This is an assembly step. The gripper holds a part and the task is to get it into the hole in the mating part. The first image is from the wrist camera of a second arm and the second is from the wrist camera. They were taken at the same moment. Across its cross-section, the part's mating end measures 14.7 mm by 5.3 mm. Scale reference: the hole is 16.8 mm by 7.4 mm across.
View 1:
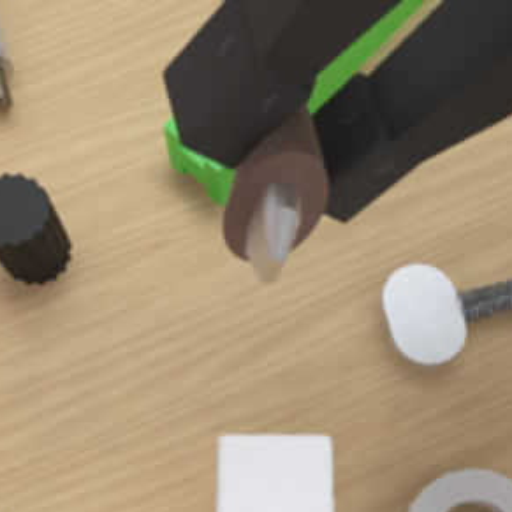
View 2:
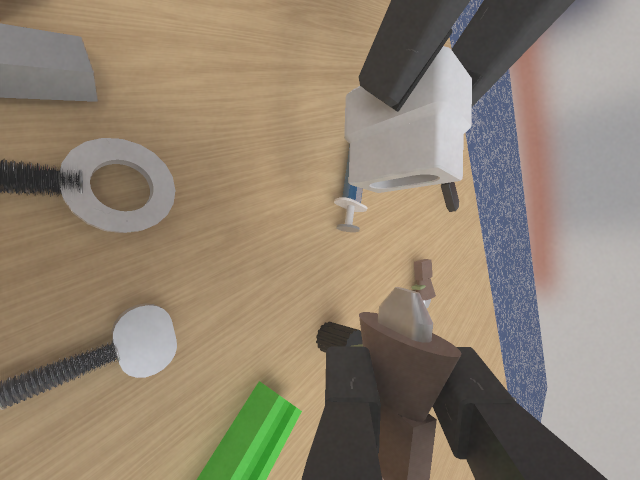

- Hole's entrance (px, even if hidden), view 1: (274, 455)
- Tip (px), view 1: (271, 272)
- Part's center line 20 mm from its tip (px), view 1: (275, 151)
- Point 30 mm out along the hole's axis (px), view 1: (274, 248)
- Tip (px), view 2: (406, 290)
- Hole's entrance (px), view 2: (402, 182)
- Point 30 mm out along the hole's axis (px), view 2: (398, 307)
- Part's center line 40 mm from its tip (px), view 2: (386, 458)
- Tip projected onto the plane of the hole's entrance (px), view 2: (409, 181)
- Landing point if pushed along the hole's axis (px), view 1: (271, 452)
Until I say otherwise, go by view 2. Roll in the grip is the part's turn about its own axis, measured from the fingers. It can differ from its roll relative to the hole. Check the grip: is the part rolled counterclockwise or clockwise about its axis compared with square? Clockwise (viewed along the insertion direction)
Clockwise
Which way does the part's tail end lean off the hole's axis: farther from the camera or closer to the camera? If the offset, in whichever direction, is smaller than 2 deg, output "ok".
ok
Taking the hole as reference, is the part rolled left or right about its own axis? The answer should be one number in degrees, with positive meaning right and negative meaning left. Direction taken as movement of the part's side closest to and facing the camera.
-15
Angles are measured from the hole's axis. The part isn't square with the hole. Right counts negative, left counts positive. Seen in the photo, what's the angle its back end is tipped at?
5°
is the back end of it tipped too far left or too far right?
left
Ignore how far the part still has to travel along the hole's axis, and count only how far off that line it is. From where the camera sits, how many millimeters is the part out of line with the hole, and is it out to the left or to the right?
1.7 mm, to the right
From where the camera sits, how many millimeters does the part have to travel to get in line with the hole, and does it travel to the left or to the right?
1.7 mm, to the left
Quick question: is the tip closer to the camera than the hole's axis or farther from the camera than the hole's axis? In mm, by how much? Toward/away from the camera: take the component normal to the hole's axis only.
Closer, 0.5 mm
